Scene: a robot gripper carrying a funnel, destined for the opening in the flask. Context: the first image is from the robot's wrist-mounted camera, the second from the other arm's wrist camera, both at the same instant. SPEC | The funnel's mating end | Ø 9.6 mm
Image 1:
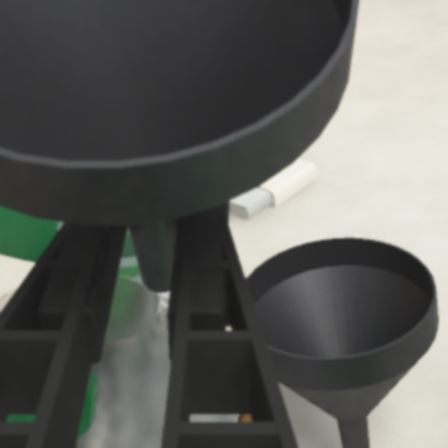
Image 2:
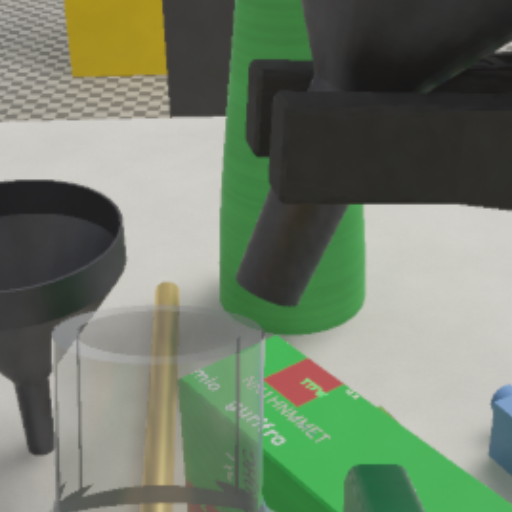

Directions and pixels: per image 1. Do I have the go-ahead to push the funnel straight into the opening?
Not yet. Tilt the funnel's tail end 9 deg right and 21 deg to the far side, pivoting on its tip. Shift the funnel 9.9 mm left and 13.2 mm to the far side. Then push it straight in.
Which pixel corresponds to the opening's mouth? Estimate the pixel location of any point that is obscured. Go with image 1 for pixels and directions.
[114, 231]
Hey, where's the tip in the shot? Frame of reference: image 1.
[162, 273]
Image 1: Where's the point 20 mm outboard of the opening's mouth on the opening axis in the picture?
[124, 142]
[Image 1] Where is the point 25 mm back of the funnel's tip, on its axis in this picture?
[151, 191]
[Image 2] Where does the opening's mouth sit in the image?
[158, 331]
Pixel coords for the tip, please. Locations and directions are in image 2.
[266, 289]
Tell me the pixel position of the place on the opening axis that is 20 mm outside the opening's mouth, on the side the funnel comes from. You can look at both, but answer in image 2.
[157, 135]
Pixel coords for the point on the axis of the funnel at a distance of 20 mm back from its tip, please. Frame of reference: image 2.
[340, 126]
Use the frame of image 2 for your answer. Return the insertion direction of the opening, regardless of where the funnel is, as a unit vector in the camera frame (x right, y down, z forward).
[0.00, 0.98, 0.21]
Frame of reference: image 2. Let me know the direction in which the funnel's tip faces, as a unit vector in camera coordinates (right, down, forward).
[-0.37, 0.88, 0.31]
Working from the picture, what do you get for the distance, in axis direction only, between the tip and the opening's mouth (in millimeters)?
1.6
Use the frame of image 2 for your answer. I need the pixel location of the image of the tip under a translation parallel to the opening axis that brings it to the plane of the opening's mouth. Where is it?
[266, 303]
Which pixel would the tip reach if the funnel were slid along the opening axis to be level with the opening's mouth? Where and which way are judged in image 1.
[161, 280]
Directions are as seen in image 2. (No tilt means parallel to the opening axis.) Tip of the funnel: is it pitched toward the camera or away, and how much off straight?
Away, 6°
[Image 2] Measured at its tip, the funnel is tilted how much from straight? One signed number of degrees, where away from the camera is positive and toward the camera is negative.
+6°
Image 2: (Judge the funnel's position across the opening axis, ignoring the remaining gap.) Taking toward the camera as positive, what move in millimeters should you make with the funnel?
11.8 mm
